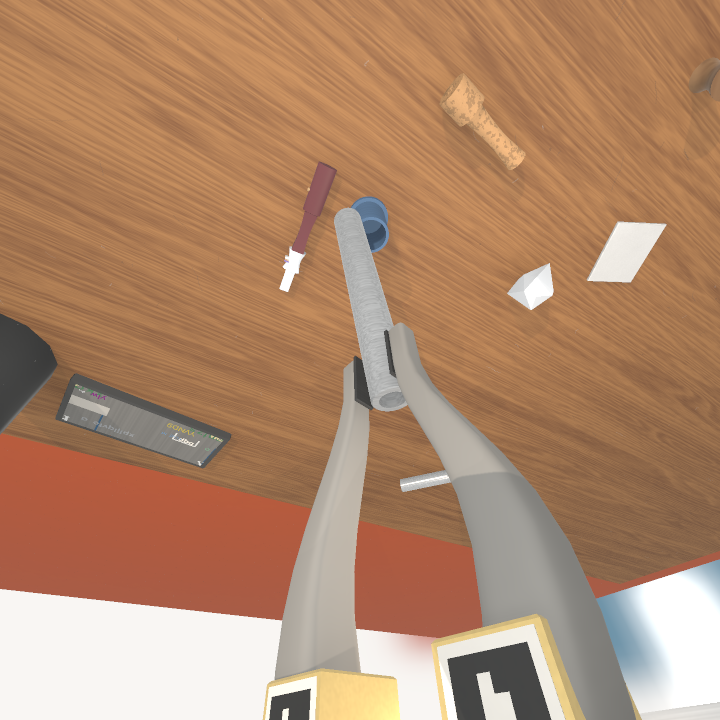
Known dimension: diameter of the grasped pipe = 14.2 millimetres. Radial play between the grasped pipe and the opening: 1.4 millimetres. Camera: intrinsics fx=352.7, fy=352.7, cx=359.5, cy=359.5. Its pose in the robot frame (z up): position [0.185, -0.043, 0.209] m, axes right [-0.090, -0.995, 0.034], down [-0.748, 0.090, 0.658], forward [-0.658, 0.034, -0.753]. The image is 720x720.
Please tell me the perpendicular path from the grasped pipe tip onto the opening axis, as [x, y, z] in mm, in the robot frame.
[-10.2, -11.7, 0.0]

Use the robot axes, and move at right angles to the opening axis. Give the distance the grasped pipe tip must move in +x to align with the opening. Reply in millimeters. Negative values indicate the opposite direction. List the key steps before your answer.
Move right ≈ 11.7 mm, along [-0.01, -1.00, 0.00]
Move away from the camera ≈ 10.1 mm, along [-1.00, 0.01, 0.00]
x: 11.7 × -0.01 + 10.1 × -1.0 = -10.2 mm
So: -10.2

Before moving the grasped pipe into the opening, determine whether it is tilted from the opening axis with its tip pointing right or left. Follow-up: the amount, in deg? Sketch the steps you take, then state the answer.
Tip at (347, 220)
50 mm back along its center line: (362, 279)
If it were straight, that would be at (348, 263)
The difference has a component of 12.2 px right
At about 2.34 px/mm, that's 12.2 / 2.34 = 5.2 mm
Its tail end leans asin(5.2 / 50) = 6° that way, so its tip points left
So: 6 deg left

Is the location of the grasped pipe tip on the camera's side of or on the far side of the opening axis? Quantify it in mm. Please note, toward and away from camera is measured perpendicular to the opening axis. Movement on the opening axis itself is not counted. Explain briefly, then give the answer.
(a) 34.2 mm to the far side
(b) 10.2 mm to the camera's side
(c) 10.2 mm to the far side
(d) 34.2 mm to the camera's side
Tip at (347, 220), opening at (370, 235)
Gap along the axis ≈ 2.8 mm
Pushed straight in, it lands at (347, 218)
Its miss has a component of 18.8 px towards the camera
Scale that way ≈ 1.85 px/mm
Offset = 18.8 / 1.85 = 10.2 mm
So: b

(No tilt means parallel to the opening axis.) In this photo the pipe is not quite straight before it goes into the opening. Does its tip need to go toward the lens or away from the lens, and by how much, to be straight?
Away from the lens, 9°

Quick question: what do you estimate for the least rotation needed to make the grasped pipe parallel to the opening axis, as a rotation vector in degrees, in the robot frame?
[-6, 9, 0]
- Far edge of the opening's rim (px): (371, 250)
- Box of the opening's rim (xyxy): [355, 219, 386, 250]
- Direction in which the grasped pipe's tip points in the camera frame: [-0.15, -0.76, 0.63]
